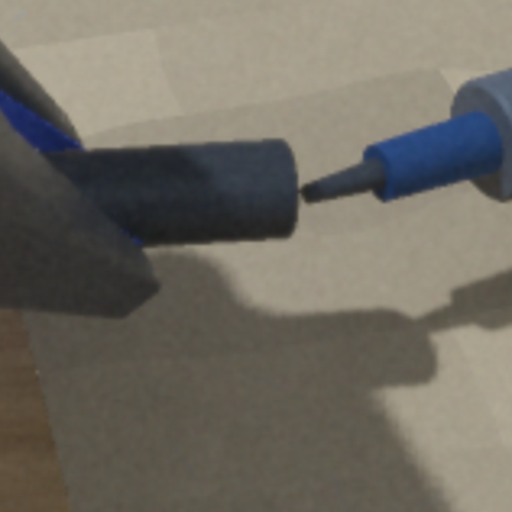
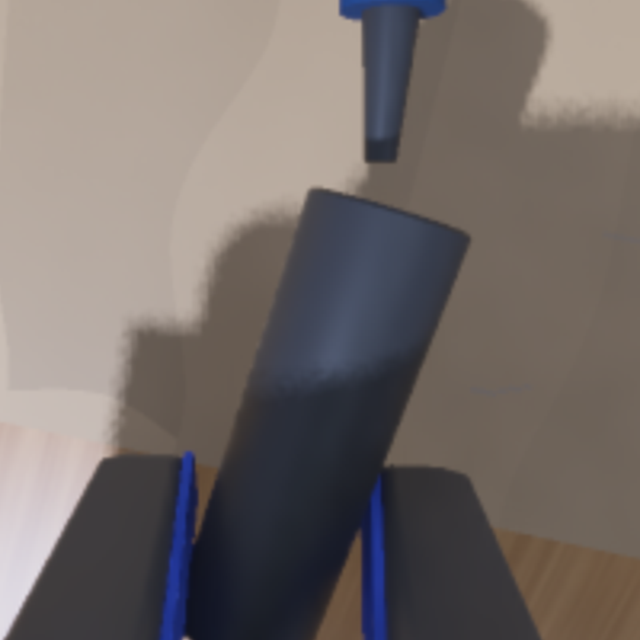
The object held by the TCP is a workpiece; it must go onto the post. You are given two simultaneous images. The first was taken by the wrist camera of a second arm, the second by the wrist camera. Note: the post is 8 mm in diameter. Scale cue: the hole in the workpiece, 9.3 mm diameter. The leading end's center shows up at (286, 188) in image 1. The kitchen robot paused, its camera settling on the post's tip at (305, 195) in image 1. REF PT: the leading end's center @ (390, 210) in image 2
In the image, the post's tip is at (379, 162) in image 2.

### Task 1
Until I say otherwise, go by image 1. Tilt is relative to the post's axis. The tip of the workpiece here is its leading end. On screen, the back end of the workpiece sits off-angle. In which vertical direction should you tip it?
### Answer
Down

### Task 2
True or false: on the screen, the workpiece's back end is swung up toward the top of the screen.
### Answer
True

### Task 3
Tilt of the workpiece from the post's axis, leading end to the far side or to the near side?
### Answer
Near side

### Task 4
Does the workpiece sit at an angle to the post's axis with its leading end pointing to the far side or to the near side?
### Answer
Near side

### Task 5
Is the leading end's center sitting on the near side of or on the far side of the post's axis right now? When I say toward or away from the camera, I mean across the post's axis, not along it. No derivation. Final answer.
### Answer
Near side
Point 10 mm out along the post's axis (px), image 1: (229, 217)
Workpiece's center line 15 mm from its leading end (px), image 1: (158, 196)
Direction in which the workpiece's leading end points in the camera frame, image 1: [1.00, -0.06, 0.04]
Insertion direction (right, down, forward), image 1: [0.94, -0.27, 0.21]
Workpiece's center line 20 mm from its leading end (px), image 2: (298, 469)
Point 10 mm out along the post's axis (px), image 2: (369, 301)
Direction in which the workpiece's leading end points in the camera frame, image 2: [0.28, -0.91, -0.32]
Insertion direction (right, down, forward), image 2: [0.01, -0.95, -0.31]
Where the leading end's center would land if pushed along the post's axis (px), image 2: (394, 159)
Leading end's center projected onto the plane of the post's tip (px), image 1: (312, 181)

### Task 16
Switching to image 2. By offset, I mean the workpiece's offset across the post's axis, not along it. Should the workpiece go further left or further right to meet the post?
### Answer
left
